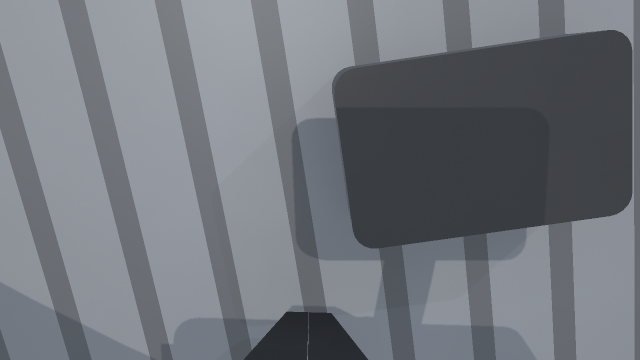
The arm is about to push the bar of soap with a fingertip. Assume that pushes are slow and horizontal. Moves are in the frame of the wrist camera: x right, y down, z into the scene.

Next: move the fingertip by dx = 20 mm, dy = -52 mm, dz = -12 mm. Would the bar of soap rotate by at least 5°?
Yes

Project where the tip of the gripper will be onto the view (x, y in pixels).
(371, 164)

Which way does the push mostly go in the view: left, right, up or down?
up

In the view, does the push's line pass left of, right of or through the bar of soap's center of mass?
Left of it

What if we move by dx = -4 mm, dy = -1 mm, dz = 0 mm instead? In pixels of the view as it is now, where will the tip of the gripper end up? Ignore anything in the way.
(296, 316)
